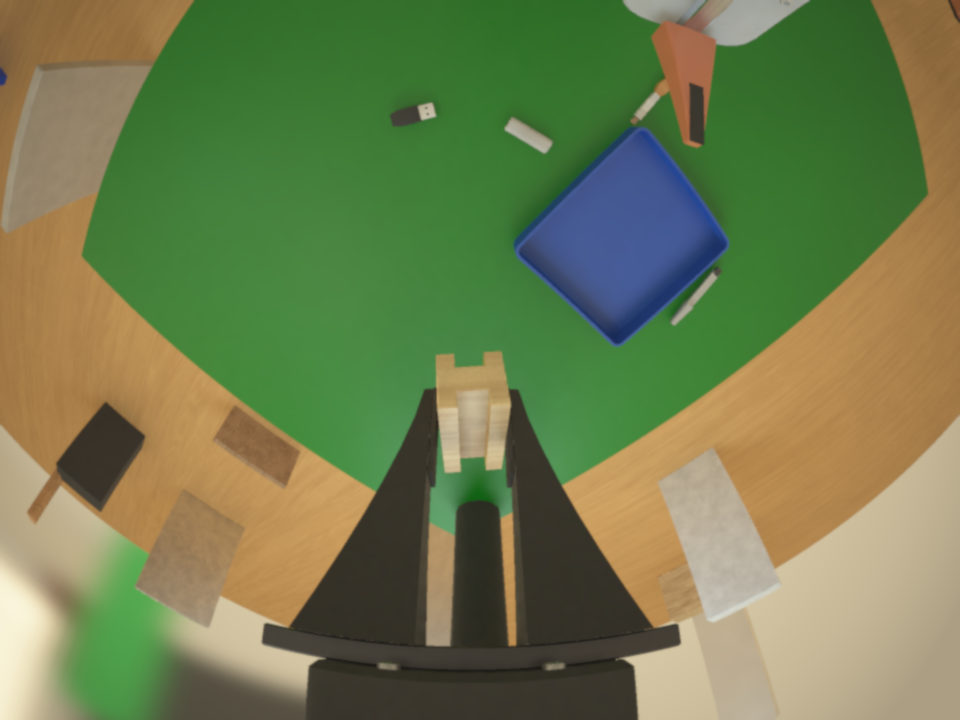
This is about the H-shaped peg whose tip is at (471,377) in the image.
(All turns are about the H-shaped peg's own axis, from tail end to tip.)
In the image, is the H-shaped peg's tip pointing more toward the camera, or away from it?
toward
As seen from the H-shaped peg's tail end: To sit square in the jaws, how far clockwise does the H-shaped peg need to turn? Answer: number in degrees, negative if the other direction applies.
-5
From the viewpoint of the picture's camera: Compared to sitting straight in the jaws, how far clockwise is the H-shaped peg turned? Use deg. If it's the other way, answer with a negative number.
-5
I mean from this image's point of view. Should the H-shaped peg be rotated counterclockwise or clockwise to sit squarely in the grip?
clockwise
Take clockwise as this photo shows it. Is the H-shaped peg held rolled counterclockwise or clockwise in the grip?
counterclockwise
